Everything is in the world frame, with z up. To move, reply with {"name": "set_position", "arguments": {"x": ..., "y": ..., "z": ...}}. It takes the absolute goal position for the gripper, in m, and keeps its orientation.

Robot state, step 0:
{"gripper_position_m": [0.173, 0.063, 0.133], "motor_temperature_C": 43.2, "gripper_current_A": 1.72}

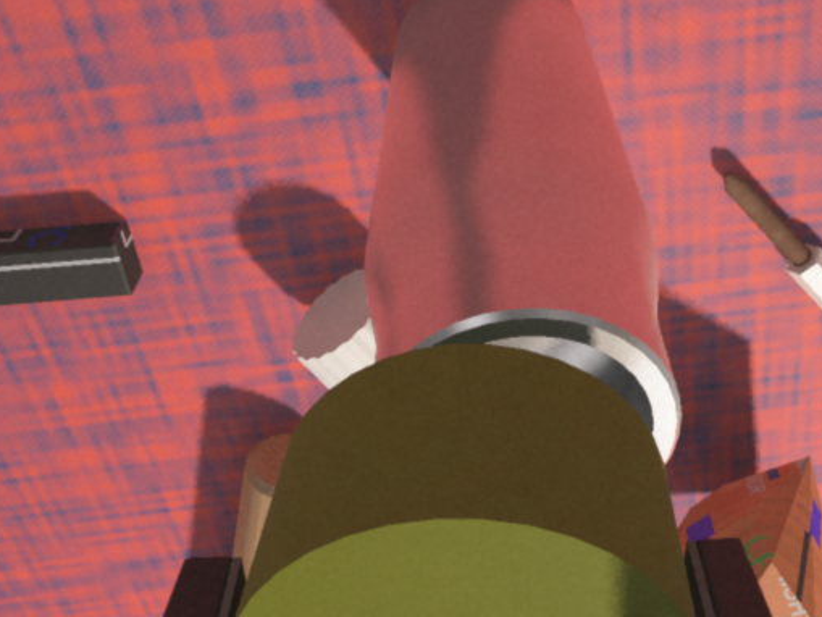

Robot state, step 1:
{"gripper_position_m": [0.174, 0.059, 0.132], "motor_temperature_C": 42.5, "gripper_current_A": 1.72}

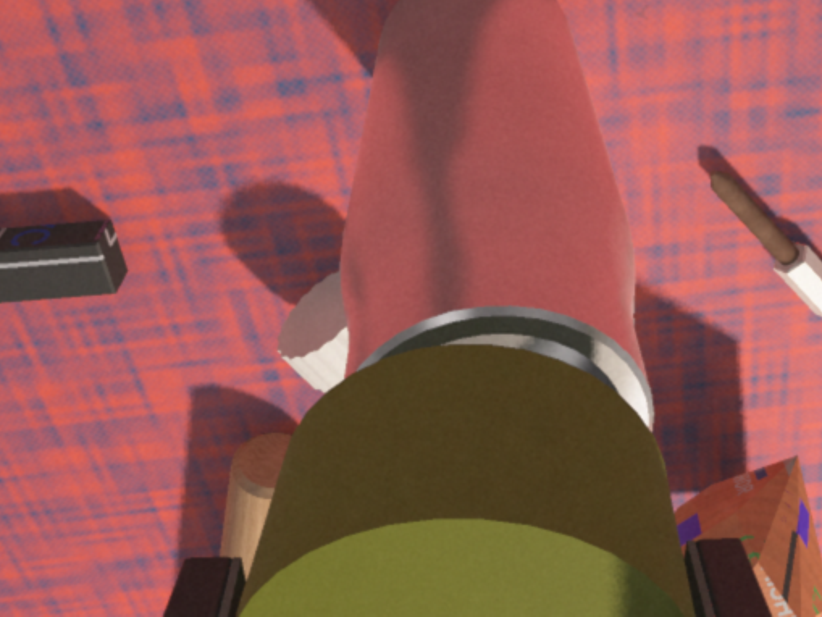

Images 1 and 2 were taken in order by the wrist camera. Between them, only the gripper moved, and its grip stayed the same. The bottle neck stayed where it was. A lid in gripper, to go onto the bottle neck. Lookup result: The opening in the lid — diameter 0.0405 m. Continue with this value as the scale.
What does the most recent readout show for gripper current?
1.72 A
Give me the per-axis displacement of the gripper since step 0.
[0.001, -0.004, -0.001]
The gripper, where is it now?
[0.174, 0.059, 0.132]
